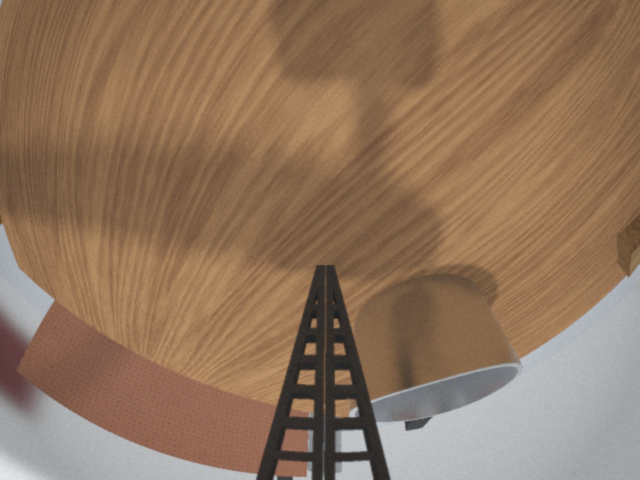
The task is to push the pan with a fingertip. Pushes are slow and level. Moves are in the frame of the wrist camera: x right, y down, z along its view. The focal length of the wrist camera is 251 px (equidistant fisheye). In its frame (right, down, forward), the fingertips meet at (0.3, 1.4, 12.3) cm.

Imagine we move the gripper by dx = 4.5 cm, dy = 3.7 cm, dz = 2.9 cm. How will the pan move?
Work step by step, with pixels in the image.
The push goes from (325, 268) to (394, 319).
In the image, it goes mostly right.
The center of mass is at (426, 355). Projected to the push's height, it's at (422, 340).
The push's line passes through the center of mass.
Pushing right, through the center of mass, slides it with almost no turn.
Answer: It slides along with almost no turn.
